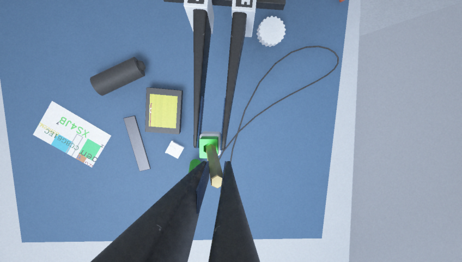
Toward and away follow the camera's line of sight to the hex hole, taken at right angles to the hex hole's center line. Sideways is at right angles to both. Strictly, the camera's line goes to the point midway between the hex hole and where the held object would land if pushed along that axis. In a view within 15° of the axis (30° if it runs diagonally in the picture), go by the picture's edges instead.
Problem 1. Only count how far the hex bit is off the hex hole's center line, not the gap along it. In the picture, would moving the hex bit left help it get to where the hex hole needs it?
Yes

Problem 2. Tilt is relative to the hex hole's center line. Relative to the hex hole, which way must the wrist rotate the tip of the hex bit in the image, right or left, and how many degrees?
Right, 10 degrees

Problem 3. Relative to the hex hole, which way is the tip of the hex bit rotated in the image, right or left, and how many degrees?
Left, 10 degrees

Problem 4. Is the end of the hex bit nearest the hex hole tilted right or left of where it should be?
left
